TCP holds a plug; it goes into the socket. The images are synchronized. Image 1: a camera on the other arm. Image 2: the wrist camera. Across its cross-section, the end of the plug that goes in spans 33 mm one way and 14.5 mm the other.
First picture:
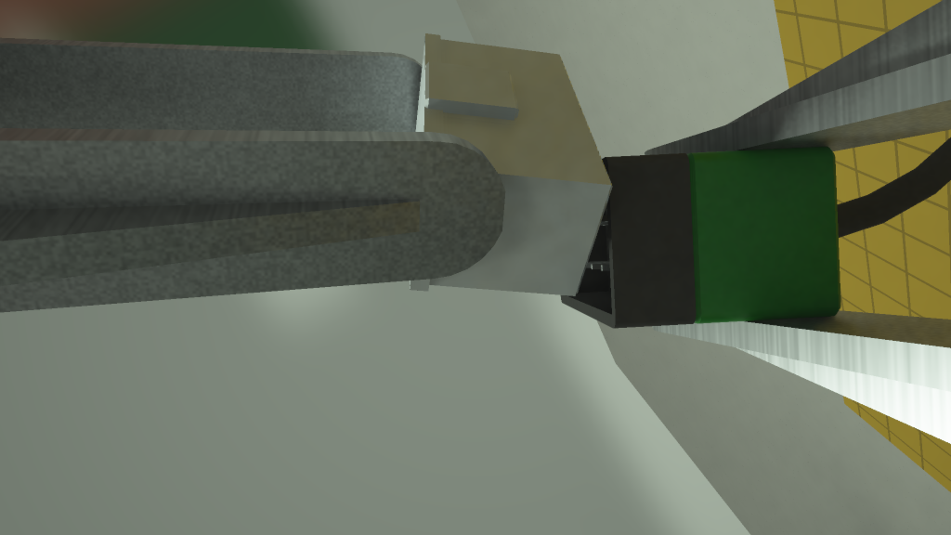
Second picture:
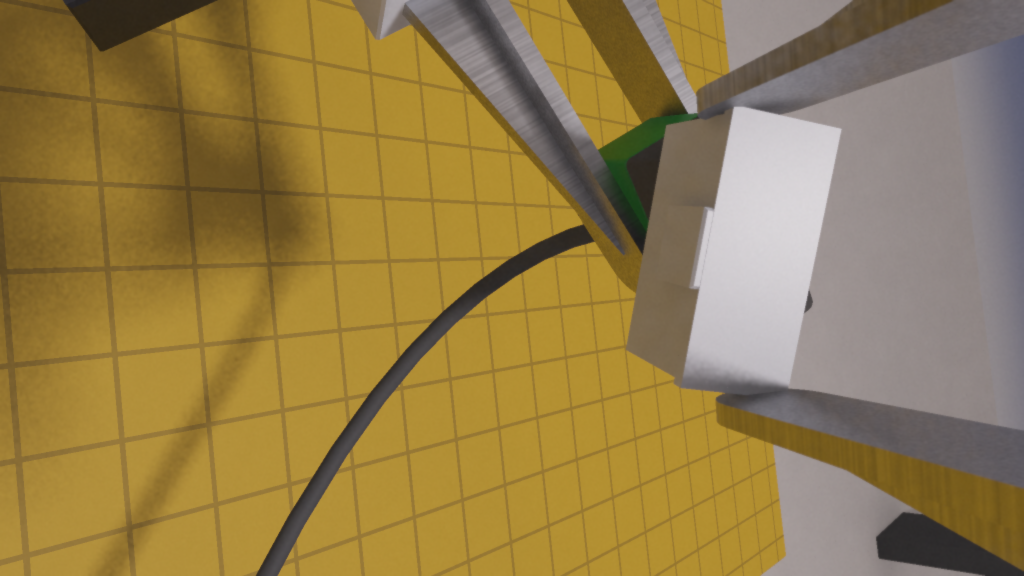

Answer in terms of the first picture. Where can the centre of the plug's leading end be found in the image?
[568, 163]
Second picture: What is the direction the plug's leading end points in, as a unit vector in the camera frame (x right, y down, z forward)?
[-0.23, -0.13, 0.96]
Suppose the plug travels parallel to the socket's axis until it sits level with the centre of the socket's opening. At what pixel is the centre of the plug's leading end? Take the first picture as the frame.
[582, 162]
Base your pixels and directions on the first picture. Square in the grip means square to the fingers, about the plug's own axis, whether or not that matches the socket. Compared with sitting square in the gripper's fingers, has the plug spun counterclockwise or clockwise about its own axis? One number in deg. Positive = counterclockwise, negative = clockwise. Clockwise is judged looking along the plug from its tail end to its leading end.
-11.8
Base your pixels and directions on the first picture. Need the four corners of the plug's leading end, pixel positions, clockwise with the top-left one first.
[561, 54], [614, 185], [577, 296], [539, 148]
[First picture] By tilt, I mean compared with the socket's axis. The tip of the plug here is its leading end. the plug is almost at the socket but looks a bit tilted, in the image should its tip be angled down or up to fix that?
its tip should be angled up.
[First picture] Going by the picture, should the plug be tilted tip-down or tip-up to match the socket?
tip-up
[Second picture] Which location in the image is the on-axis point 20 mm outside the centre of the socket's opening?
[846, 253]
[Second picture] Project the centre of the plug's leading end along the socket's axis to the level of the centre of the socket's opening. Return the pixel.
[682, 245]
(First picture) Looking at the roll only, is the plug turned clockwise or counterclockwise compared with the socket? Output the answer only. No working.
clockwise
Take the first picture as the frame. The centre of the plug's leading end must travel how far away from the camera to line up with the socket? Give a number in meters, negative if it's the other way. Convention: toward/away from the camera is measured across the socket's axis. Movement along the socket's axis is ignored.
0.004
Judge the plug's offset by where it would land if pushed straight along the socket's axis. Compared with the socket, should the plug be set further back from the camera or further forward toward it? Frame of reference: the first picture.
Further back
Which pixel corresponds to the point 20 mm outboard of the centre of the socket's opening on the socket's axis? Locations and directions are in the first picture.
[426, 252]
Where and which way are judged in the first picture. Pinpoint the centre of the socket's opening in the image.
[579, 244]
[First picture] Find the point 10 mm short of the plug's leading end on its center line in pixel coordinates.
[488, 154]
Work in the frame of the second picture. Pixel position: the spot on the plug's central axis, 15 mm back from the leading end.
[745, 255]
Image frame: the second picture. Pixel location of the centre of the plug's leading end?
[689, 246]
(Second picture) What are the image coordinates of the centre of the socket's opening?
[741, 239]
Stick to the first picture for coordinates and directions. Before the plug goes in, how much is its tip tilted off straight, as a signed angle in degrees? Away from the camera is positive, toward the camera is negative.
+5.8°
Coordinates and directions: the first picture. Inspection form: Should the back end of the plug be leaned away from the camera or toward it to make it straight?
The back end should be leaned 5.8° away from the camera.
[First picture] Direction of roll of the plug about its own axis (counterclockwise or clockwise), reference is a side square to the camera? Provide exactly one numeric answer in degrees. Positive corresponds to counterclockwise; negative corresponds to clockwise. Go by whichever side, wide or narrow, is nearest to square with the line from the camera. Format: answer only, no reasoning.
-29.0
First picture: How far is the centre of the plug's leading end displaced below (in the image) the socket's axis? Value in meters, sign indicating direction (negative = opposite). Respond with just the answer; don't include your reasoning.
-0.010
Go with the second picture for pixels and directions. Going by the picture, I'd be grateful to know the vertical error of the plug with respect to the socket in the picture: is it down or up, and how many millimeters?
Down, 2 mm
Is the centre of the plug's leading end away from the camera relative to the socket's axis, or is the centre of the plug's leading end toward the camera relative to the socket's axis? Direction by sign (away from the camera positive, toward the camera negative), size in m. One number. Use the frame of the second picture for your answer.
-0.011
